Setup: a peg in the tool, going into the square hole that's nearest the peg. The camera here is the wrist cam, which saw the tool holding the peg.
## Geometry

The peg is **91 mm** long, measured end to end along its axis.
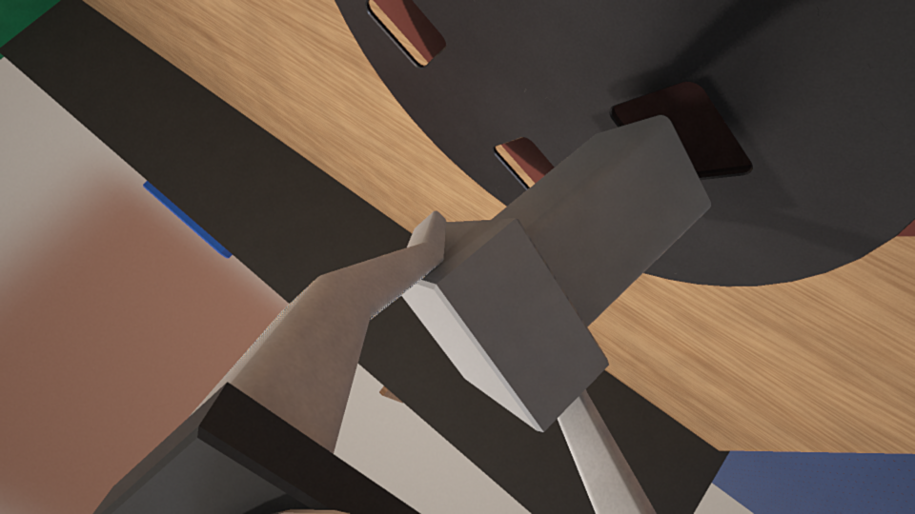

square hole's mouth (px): (675, 138)
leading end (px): (648, 169)
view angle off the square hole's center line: 52°
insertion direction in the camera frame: [0.62, -0.75, 0.22]
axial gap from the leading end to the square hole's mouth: 14.6 mm
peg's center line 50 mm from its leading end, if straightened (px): (566, 279)
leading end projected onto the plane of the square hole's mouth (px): (670, 140)
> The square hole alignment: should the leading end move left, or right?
right
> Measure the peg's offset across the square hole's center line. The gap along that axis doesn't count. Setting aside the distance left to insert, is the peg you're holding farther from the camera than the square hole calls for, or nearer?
Farther
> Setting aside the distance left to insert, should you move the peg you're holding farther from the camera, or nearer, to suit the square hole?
Nearer
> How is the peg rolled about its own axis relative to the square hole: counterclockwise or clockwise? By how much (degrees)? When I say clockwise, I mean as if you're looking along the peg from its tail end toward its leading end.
counterclockwise, 1°
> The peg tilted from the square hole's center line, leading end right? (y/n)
yes
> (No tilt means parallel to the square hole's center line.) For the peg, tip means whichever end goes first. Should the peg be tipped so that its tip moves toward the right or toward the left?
Its tip should move toward the left.
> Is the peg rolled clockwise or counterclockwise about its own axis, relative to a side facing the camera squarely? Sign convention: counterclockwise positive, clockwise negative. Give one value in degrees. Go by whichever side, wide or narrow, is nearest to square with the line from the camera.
-24
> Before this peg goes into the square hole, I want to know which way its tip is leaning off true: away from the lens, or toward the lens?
Away from the lens
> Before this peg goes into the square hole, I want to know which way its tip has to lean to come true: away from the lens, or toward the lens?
Toward the lens
